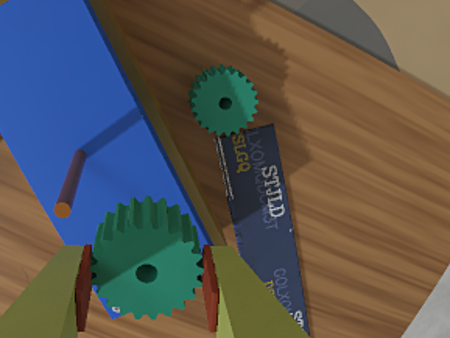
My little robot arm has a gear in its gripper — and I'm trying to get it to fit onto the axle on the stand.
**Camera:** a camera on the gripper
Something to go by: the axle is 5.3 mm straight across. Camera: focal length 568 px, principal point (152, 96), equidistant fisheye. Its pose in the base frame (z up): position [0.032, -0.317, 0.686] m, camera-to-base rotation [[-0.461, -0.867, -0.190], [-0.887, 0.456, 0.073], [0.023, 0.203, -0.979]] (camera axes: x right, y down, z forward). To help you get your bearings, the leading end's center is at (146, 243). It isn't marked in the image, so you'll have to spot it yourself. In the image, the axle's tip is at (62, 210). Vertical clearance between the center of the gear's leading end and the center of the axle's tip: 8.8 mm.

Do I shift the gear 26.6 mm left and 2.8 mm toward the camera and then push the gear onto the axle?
Yes. It's already straight, so go ahead.

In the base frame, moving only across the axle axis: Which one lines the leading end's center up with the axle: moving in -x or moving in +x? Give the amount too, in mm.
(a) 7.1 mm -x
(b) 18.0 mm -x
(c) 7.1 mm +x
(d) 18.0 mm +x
d

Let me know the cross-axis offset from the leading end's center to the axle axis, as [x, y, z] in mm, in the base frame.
[18.0, 19.8, 0.0]

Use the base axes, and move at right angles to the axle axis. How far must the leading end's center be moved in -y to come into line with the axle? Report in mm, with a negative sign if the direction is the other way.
-19.8

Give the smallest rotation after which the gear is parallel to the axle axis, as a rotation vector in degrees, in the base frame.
[1, 0, 0]
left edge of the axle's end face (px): (53, 209)
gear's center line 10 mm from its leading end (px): (146, 259)
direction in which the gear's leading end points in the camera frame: [-0.01, -0.21, 0.98]
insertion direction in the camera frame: [-0.02, -0.20, 0.98]
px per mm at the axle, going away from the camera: 2.9
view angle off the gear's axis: 27°
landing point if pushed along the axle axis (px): (146, 230)
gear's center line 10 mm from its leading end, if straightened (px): (147, 258)
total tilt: 1°
